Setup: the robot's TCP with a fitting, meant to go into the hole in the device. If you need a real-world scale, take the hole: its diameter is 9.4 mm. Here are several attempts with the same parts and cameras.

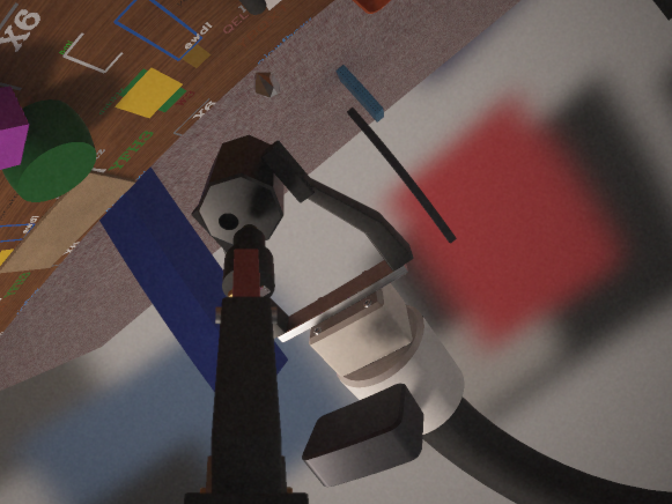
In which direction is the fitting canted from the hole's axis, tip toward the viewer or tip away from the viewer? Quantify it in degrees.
toward, 1.0°

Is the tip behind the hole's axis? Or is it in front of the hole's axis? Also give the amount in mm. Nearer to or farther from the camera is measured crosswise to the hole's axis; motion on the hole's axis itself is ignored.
in front, 1.6 mm

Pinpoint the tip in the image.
[249, 231]

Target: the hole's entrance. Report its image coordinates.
[228, 221]

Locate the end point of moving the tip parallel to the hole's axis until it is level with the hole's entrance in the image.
[250, 222]

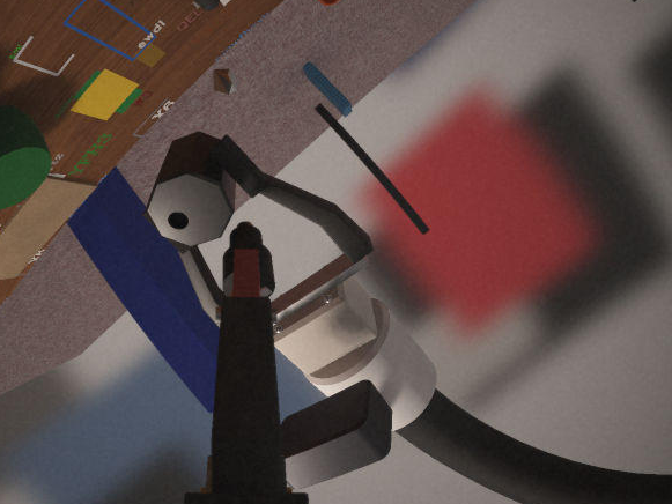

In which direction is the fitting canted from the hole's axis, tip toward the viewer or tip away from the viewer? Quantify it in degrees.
toward, 4.2°

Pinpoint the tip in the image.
[245, 227]

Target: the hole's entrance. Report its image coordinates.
[178, 220]

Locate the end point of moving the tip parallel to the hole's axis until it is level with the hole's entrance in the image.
[245, 225]

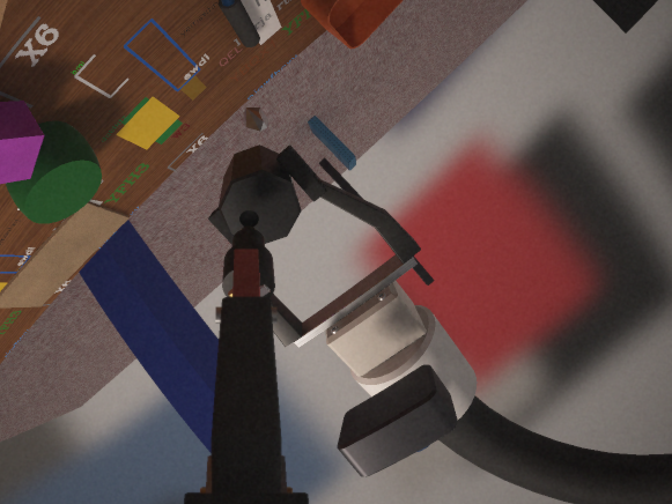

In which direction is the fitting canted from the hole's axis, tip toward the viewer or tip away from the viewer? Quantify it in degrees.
toward, 8.1°

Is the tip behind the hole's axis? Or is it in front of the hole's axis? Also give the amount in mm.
in front, 0.3 mm

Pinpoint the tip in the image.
[248, 232]

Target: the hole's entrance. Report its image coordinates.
[249, 219]

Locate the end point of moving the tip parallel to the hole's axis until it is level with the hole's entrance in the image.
[248, 218]

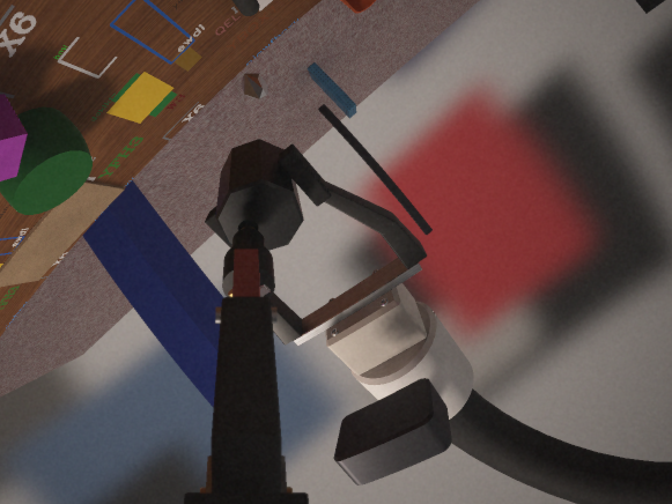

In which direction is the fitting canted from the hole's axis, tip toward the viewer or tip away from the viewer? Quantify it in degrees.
0.0°

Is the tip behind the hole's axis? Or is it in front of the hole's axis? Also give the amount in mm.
0.0 mm

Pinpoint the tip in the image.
[248, 232]

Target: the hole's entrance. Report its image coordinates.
[248, 228]

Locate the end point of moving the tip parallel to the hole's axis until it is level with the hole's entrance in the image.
[248, 228]

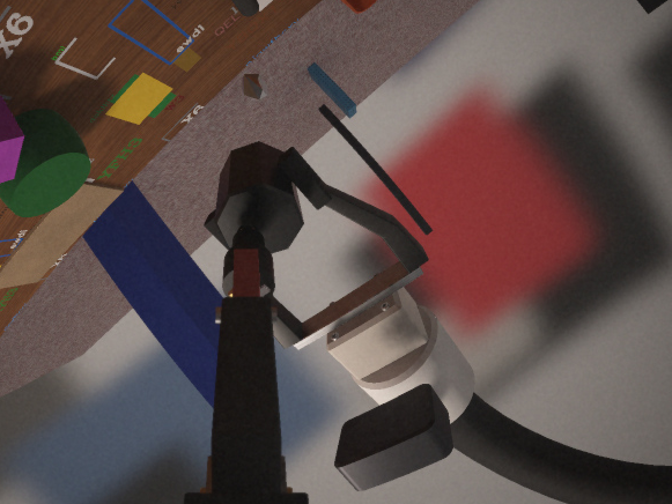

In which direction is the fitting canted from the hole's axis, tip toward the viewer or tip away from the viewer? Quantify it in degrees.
0.0°

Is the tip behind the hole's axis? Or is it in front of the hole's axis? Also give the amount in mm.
0.0 mm

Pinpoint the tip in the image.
[248, 232]

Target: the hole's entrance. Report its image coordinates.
[247, 232]

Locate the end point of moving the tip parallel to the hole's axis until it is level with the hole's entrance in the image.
[248, 232]

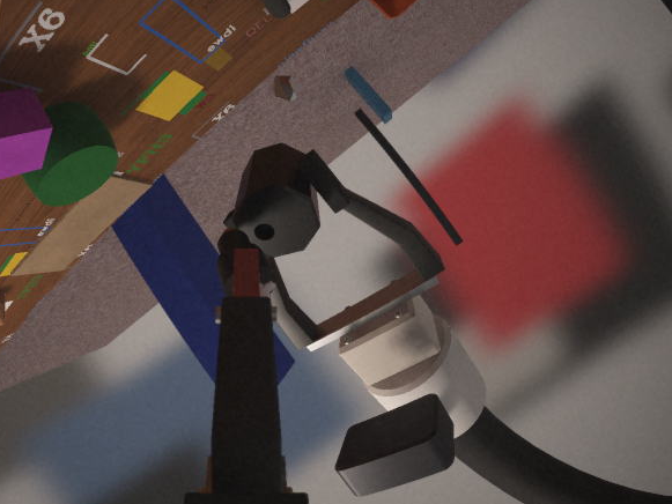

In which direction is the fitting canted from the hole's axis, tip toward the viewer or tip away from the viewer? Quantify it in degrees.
away, 3.5°

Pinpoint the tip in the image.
[229, 234]

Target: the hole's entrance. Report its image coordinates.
[264, 232]

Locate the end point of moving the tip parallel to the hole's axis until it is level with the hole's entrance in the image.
[231, 229]

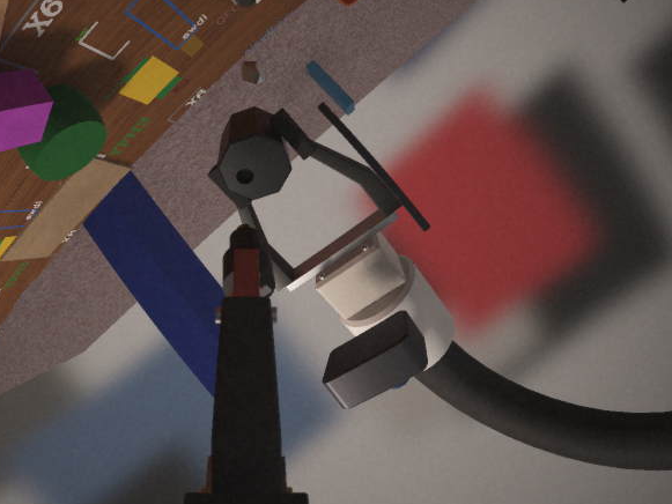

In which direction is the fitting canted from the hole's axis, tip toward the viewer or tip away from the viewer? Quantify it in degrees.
toward, 2.0°

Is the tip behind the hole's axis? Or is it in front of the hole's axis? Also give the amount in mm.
behind, 4.4 mm

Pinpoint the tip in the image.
[244, 230]

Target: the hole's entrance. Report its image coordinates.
[244, 176]

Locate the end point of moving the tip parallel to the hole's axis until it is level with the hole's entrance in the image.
[245, 183]

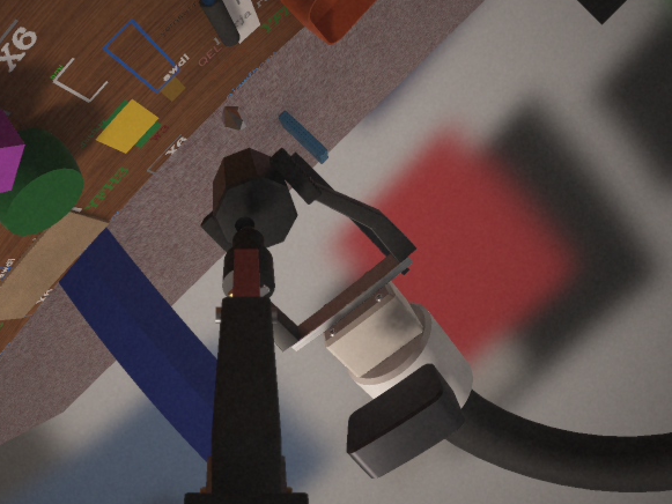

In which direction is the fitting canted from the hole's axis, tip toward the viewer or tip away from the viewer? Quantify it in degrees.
toward, 6.9°

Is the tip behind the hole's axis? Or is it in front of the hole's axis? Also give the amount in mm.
in front, 0.9 mm

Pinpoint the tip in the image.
[248, 232]

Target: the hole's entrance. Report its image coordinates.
[245, 225]

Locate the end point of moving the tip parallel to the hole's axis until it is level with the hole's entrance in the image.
[246, 223]
